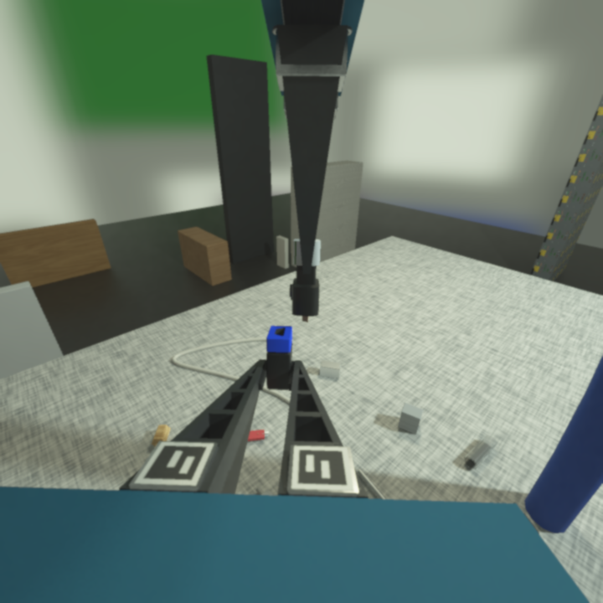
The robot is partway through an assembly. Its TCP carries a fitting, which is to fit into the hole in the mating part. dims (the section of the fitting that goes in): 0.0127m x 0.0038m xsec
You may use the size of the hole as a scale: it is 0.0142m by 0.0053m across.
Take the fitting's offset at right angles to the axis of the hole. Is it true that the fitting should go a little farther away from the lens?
No
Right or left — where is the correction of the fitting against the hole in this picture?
Left
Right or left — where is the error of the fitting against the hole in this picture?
Right
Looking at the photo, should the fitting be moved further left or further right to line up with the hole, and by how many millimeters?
Further left, 14.3 mm
